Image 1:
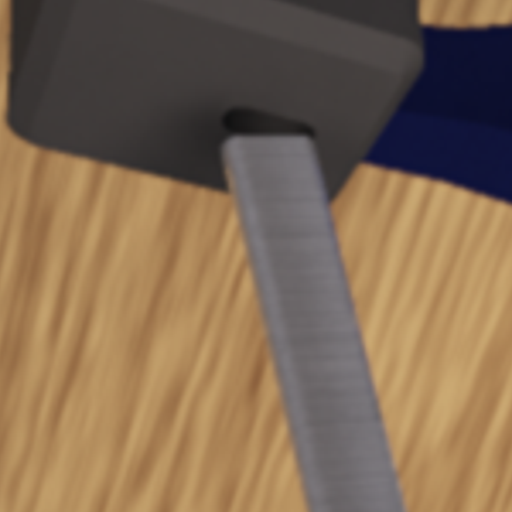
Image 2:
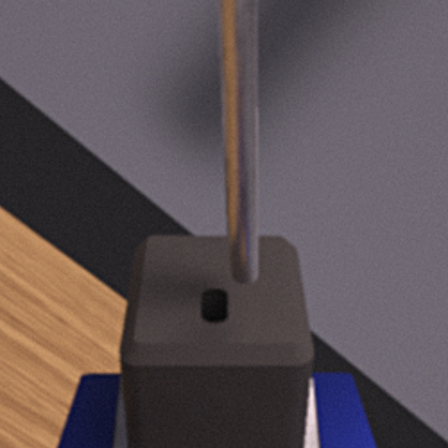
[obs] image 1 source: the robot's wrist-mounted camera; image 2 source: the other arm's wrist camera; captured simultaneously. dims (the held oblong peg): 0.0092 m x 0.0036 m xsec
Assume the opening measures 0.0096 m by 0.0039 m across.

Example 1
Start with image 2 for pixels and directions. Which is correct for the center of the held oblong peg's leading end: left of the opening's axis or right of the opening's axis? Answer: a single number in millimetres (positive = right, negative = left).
4

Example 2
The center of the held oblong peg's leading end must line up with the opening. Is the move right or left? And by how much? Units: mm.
left, 4 mm

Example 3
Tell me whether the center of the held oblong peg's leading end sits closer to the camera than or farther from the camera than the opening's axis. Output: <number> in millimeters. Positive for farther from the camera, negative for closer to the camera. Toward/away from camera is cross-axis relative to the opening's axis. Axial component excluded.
2

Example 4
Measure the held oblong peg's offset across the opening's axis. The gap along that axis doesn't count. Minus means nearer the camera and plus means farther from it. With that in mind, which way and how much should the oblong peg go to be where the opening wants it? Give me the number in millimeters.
-2 mm

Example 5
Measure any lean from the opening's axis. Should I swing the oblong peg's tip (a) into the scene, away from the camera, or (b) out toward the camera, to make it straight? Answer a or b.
b

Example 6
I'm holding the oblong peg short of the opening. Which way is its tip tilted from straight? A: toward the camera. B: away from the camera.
B

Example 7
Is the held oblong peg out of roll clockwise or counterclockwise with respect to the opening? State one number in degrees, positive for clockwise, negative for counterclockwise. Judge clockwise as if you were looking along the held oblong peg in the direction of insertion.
-5

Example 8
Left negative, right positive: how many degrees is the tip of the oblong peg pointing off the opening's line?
2°
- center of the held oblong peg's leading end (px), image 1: (267, 145)
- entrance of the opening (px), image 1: (268, 127)
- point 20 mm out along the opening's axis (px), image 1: (274, 299)
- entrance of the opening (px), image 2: (214, 305)
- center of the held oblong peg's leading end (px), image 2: (242, 263)
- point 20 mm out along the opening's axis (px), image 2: (214, 170)
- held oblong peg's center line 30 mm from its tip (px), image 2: (238, 56)
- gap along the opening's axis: 6 mm
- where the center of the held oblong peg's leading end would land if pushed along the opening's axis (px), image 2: (241, 298)
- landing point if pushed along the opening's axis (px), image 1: (265, 97)

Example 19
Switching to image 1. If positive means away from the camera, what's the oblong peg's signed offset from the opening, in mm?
-4 mm

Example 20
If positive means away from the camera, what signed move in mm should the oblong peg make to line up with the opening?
+4 mm
